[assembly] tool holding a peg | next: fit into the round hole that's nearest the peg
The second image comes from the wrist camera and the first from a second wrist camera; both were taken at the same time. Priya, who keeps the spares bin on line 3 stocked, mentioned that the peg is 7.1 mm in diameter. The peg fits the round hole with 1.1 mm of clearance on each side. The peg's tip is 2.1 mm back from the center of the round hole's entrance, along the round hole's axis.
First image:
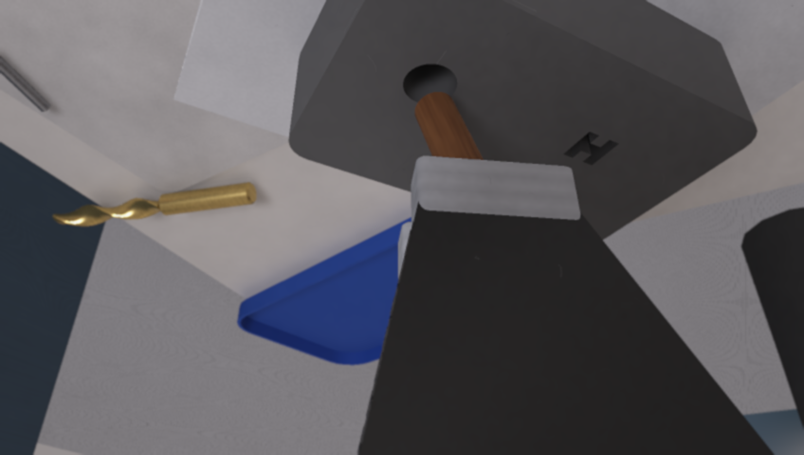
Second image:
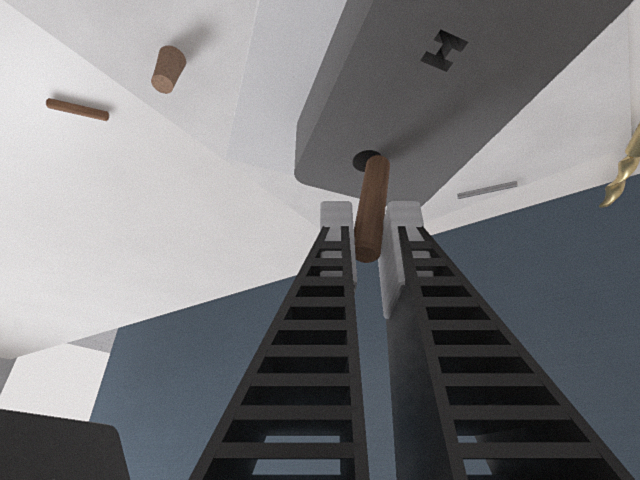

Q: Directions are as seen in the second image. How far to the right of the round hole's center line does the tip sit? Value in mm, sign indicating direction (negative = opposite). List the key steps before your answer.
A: Tip at (378, 164), round hole at (367, 161)
Gap along the axis ≈ 2.1 mm
Pushed straight in, it lands at (377, 159)
Its miss has a component of 10.3 px to the right
Scale that way ≈ 3.34 px/mm
Offset = 10.3 / 3.34 = 3.1 mm
Answer: 3.1
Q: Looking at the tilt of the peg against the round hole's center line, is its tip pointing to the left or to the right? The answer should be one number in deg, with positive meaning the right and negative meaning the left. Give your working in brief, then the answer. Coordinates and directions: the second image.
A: Tip at (378, 164)
30 mm back along its center line: (368, 232)
If it were straight, that would be at (388, 250)
The difference has a component of 18.5 px to the left
At about 4.11 px/mm, that's 18.5 / 4.11 = 4.5 mm
Its rear end leans asin(4.5 / 30) = 9° that way, so its tip points to the right
Answer: 9
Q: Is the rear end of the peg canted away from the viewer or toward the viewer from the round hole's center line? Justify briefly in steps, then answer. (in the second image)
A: If it were straight, the peg would be seen about 46° from end-on
It's seen about 32° from end-on
Its rear end leans 46 - 32 = 14° toward the viewer, so its tip points away from the viewer
Answer: Toward
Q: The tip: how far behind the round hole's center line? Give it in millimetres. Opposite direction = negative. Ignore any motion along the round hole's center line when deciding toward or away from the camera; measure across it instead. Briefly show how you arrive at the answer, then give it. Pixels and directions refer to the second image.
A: The second image: tip at (378, 164), round hole at (367, 161)
The first image: tip at (432, 106), round hole at (430, 84)
Let g be the gap along the axis, d the offset away from the second image's camera, and s the offset to the right in the second image
s ≈ 3.1 mm
In the second image it looks 1.2 mm out along the axis: 0.71 g + 0.7 d - 0.01 s = 1.2
In the first image it looks 0.4 mm across the axis (right is positive): -1.0 d + 0.02 s = 0.4
Solving: g = 2.1 mm, d = -0.3 mm
Answer: -0.3
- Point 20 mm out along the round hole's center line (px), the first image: (433, 177)
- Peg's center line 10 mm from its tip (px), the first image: (449, 141)
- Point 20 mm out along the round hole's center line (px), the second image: (372, 214)
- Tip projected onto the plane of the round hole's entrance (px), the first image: (432, 97)
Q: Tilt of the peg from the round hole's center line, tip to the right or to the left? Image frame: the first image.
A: Left
